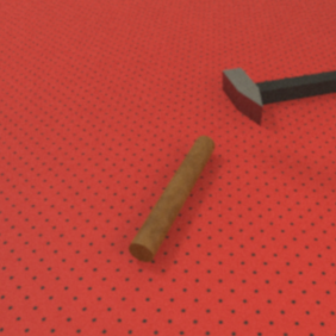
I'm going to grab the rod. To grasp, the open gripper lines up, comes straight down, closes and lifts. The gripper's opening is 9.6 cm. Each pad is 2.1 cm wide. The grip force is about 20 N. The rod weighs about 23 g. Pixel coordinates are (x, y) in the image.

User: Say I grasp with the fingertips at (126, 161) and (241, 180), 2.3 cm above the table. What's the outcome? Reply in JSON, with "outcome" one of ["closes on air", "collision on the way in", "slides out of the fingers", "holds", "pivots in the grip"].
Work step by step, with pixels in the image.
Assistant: Way in: clear.
Between the pads: nothing. They close 0.4 cm short of it.
Answer: {"outcome": "closes on air"}
